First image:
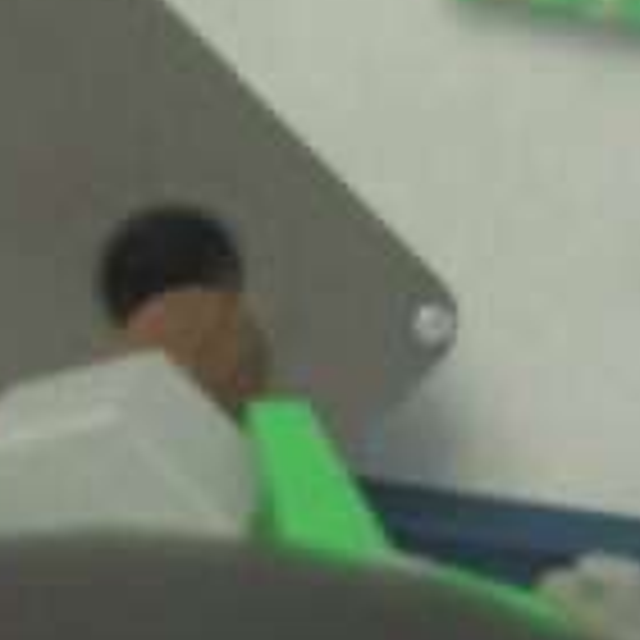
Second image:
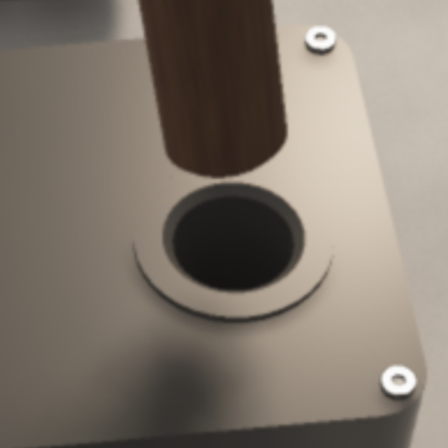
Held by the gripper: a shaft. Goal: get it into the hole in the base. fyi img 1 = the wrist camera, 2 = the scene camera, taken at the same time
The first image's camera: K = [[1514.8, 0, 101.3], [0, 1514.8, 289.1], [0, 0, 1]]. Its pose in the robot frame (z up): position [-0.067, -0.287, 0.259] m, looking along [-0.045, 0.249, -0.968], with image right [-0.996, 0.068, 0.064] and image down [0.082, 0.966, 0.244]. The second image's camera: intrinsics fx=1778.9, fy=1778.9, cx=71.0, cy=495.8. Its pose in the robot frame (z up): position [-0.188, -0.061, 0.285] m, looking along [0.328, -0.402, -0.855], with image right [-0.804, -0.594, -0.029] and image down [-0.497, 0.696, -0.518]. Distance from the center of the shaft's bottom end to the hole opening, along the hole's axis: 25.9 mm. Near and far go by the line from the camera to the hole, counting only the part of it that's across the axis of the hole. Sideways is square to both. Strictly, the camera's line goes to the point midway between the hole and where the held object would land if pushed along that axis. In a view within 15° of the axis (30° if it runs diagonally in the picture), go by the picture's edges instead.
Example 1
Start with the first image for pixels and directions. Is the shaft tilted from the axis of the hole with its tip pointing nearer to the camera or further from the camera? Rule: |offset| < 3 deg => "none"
Further
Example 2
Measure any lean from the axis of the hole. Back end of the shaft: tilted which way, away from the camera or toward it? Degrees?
Toward the camera, 9°
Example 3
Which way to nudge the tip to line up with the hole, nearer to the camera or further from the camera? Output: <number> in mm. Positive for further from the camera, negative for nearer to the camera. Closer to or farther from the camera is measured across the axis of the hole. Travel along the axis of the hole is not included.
-3.4
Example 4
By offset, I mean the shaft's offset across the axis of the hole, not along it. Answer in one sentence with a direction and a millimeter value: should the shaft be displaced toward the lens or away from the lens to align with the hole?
It should be displaced 3.4 mm toward the lens.
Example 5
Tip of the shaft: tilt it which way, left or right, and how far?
12° to the left
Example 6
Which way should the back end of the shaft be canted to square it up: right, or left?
It should be canted right.
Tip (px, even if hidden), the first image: (196, 360)
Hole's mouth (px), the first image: (174, 284)
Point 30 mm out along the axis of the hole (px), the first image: (201, 341)
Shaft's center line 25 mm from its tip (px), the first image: (167, 411)
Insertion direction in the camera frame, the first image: [-0.06, -0.24, 0.97]
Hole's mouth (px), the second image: (233, 236)
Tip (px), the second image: (227, 145)
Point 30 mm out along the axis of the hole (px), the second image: (243, 114)
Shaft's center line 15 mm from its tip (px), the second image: (215, 65)
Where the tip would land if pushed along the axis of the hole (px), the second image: (220, 249)
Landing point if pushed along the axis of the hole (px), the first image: (174, 309)
